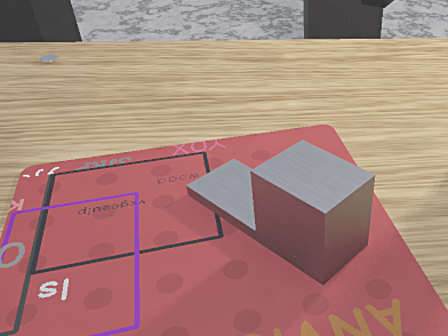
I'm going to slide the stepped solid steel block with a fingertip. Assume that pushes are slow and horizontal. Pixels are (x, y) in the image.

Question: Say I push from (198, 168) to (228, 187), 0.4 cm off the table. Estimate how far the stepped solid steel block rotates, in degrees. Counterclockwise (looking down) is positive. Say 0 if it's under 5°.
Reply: 0
